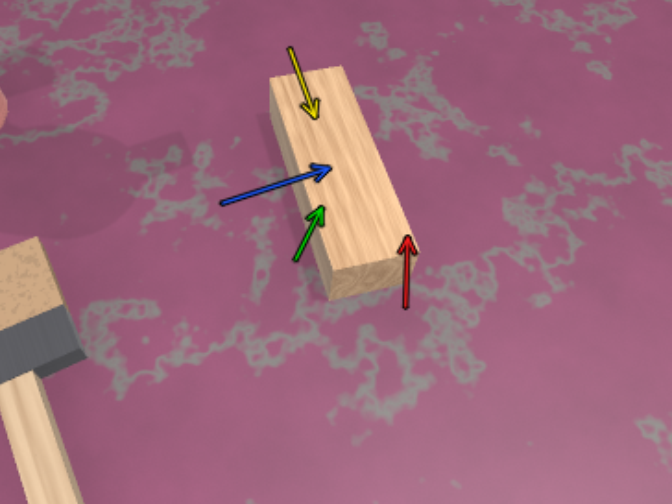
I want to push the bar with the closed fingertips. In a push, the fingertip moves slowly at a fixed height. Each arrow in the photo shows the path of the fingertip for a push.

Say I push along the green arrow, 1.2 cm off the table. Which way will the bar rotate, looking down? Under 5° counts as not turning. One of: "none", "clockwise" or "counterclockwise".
counterclockwise
